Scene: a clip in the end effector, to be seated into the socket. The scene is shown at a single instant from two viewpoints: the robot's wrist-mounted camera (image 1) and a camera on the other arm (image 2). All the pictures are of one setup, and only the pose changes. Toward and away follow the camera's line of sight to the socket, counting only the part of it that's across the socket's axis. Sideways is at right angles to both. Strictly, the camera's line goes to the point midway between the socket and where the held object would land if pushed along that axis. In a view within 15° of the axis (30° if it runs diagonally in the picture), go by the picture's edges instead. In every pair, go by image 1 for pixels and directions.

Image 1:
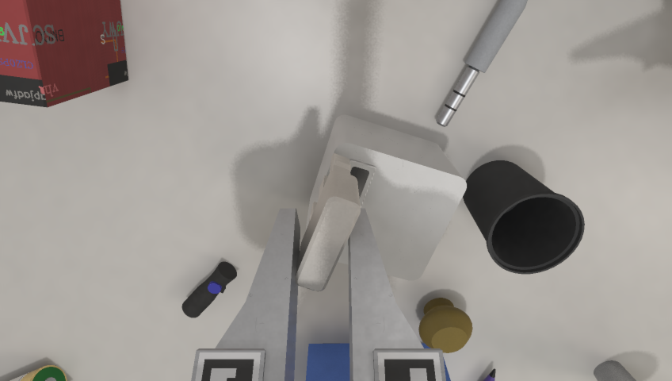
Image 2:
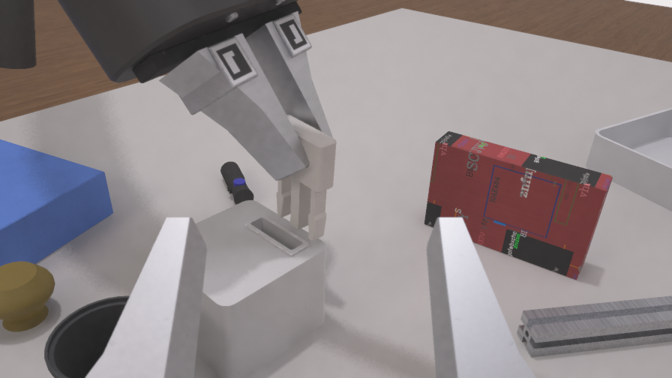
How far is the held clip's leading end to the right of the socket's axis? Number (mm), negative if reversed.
-8
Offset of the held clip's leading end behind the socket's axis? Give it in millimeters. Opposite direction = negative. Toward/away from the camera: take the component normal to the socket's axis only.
-8
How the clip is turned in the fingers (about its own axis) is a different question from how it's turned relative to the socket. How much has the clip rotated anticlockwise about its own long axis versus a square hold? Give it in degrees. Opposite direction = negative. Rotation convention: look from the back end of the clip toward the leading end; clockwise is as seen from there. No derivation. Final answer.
-21
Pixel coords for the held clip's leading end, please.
[330, 183]
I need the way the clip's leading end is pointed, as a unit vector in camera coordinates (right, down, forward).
[0.01, -0.40, 0.92]
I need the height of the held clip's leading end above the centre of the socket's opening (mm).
2

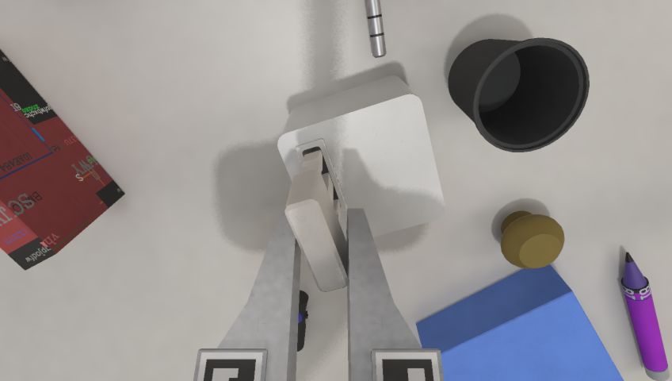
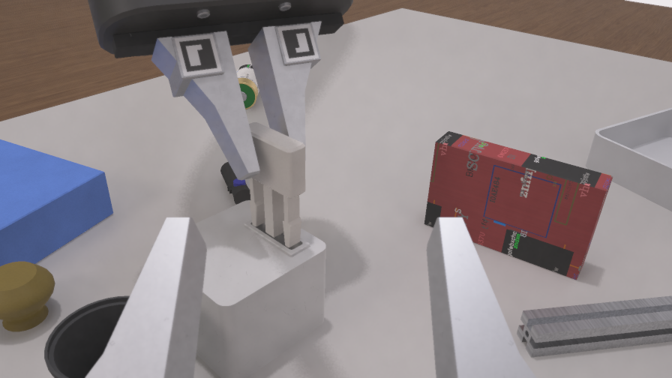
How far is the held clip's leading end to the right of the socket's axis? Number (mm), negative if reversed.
0
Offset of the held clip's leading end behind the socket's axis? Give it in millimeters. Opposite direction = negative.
0
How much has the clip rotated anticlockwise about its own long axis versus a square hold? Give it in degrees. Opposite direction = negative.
+18
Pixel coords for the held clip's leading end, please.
[322, 180]
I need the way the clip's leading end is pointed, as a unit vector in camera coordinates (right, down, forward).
[-0.01, -0.44, 0.90]
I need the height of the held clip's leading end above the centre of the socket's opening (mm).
0

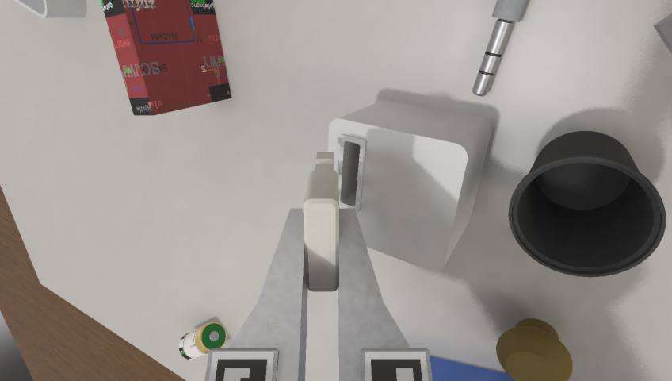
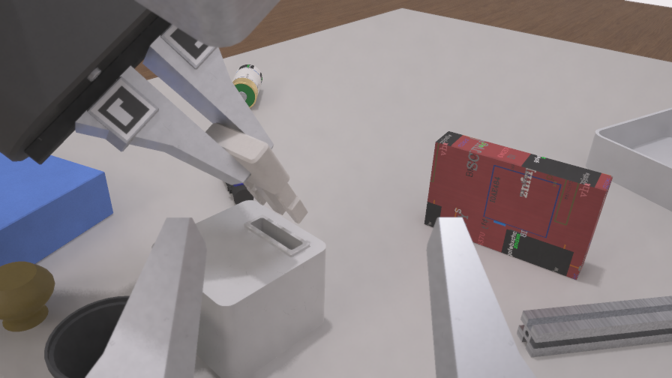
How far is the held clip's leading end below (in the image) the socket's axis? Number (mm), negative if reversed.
-3
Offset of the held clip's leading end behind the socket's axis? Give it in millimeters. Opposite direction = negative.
+3
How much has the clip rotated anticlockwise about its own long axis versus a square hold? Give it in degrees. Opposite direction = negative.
0
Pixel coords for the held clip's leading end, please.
[325, 181]
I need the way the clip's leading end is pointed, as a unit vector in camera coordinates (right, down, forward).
[0.00, -0.43, 0.90]
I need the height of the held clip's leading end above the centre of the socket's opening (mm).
12

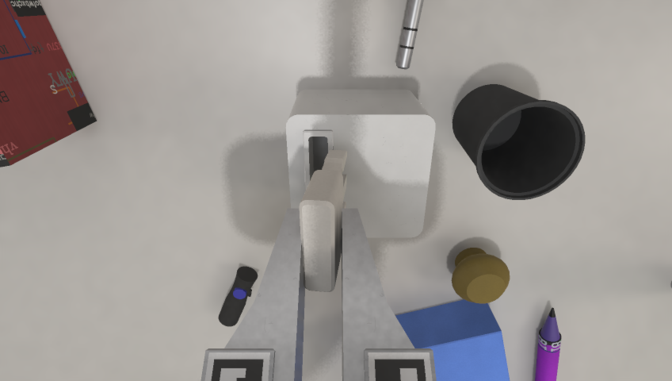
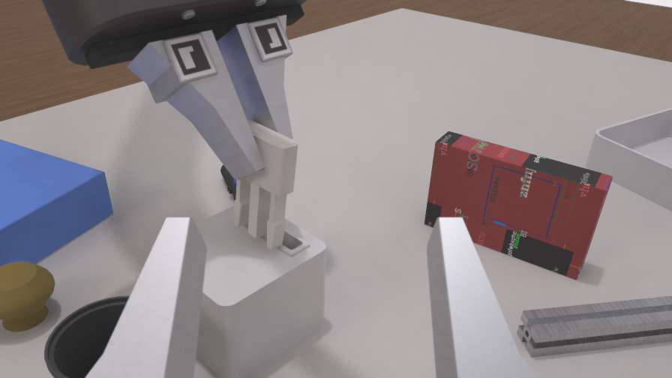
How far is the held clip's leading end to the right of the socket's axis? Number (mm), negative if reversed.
+8
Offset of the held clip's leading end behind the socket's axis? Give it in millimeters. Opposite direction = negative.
+3
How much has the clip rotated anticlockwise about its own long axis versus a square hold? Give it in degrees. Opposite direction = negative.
0
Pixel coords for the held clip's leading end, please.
[338, 179]
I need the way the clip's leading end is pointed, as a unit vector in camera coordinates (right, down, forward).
[0.13, -0.45, 0.88]
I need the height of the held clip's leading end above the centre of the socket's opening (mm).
2

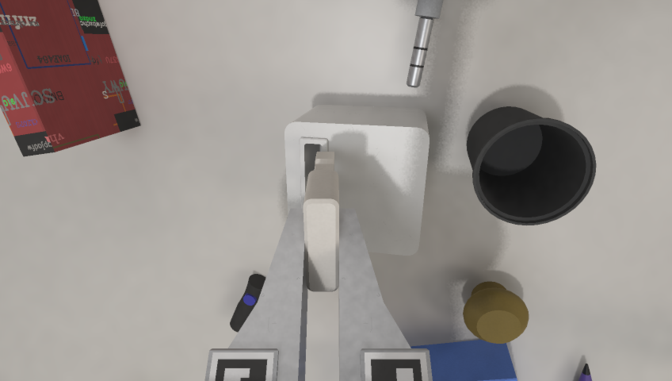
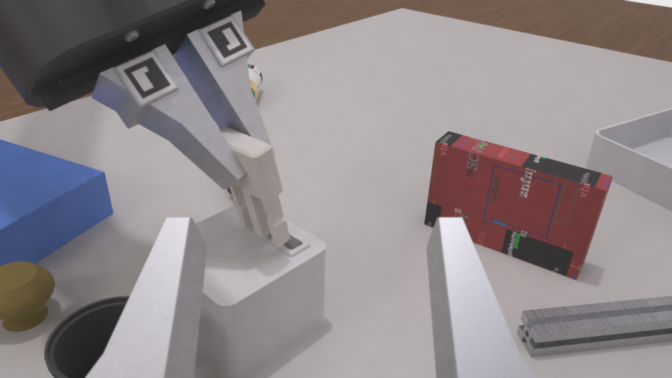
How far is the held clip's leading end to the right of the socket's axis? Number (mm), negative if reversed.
+6
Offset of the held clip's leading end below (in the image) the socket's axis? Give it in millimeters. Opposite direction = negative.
0
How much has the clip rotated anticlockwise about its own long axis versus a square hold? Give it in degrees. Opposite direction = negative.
0
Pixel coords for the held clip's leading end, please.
[325, 181]
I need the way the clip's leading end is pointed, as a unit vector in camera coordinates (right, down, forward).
[0.00, -0.43, 0.90]
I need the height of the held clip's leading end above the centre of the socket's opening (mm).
3
